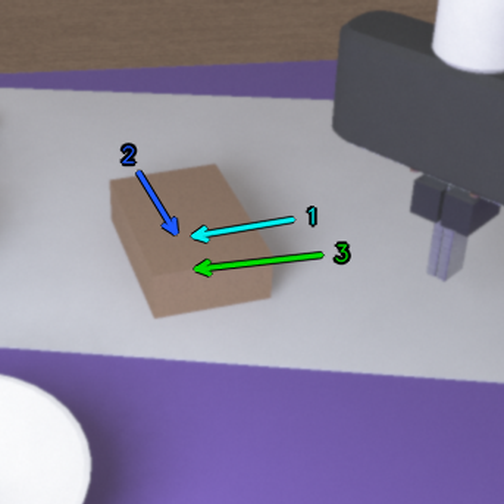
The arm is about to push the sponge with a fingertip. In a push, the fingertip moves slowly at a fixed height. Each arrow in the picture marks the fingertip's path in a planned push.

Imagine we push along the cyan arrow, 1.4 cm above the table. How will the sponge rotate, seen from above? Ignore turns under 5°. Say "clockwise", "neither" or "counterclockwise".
neither

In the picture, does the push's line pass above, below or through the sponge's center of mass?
Through it

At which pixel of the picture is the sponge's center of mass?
[186, 236]

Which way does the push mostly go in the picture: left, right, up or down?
left

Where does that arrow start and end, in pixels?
From [292, 219] to [194, 236]
